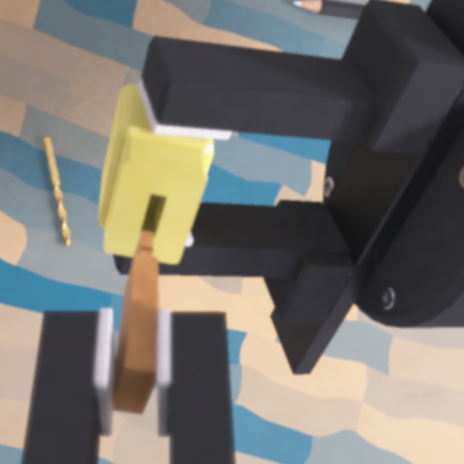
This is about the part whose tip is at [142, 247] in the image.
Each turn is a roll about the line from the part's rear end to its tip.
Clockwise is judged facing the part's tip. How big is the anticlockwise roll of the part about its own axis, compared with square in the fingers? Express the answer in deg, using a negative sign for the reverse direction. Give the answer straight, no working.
14
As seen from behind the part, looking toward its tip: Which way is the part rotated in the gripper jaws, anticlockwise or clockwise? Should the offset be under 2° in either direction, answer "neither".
clockwise
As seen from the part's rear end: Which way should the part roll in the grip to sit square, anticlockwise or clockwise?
anticlockwise
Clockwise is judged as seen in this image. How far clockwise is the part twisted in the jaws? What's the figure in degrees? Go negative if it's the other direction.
14
